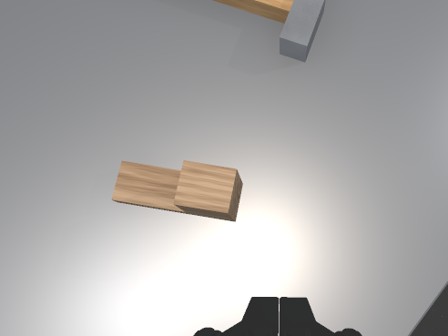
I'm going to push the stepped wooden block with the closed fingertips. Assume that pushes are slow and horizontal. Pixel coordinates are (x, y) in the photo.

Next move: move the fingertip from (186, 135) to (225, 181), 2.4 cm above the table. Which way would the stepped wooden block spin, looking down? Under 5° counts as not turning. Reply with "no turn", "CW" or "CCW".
CW
